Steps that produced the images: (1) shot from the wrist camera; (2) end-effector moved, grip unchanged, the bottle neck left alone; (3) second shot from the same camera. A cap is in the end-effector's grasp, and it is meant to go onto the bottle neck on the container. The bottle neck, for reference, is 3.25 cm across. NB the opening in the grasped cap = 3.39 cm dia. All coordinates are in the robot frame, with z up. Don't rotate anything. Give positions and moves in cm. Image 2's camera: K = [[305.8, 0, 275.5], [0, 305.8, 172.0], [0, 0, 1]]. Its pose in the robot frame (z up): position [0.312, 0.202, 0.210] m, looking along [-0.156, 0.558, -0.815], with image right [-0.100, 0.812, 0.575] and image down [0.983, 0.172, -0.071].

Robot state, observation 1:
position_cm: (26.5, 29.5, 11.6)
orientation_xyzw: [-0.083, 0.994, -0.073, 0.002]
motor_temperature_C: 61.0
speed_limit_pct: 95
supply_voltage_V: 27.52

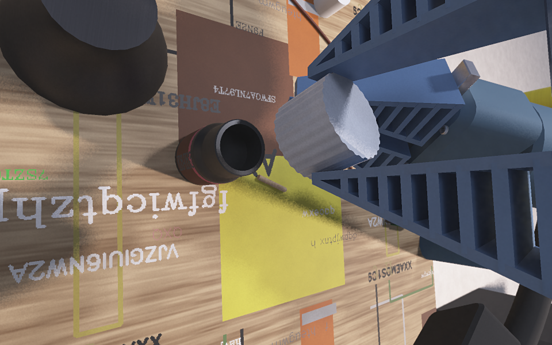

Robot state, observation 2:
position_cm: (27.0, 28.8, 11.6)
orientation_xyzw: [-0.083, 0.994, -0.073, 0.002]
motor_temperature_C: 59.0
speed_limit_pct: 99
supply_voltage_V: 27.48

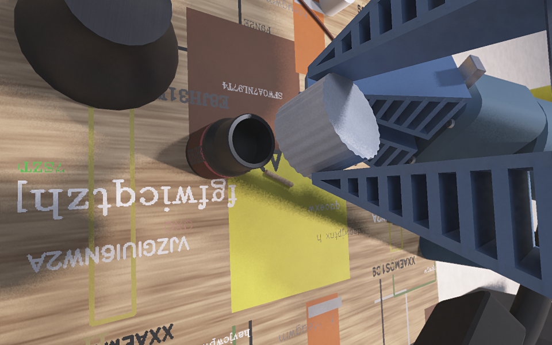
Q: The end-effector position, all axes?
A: (27.0, 28.8, 11.6)

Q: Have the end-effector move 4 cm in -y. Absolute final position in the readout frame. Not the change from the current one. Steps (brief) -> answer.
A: Now at (27.0, 28.8, 11.6)
Move by (0.0, -4.0, 0.0)
x: 27.0 + 0.0 = 27.0
y: 28.8 - 4.0 = 24.8
z: 11.6 + 0.0 = 11.6
Answer: (27.0, 24.8, 11.6)

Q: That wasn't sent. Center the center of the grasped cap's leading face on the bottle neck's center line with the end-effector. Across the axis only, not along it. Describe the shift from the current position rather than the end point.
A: (-0.7, -0.1, 0.0)

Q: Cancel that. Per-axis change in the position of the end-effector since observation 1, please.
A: (0.5, -0.7, 0.0)

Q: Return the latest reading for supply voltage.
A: 27.48 V
